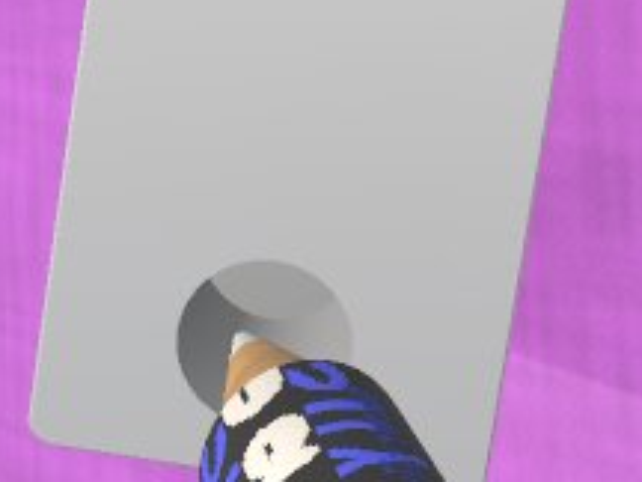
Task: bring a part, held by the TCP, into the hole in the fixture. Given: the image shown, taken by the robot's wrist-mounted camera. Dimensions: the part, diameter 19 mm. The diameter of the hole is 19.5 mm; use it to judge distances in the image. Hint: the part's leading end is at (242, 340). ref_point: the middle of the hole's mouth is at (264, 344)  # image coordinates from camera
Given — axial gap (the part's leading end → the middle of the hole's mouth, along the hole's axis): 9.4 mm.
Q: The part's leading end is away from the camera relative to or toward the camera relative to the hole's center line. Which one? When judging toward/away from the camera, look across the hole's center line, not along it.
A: toward
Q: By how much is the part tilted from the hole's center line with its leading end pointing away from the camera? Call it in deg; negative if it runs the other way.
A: 11
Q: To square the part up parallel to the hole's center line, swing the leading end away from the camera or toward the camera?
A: toward
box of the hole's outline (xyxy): [176, 260, 352, 427]
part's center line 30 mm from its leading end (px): (301, 460)
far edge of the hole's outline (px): (250, 426)
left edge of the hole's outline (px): (177, 329)
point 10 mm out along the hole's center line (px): (256, 393)
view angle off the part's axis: 22°
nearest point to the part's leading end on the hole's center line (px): (257, 390)
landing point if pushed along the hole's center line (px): (250, 296)
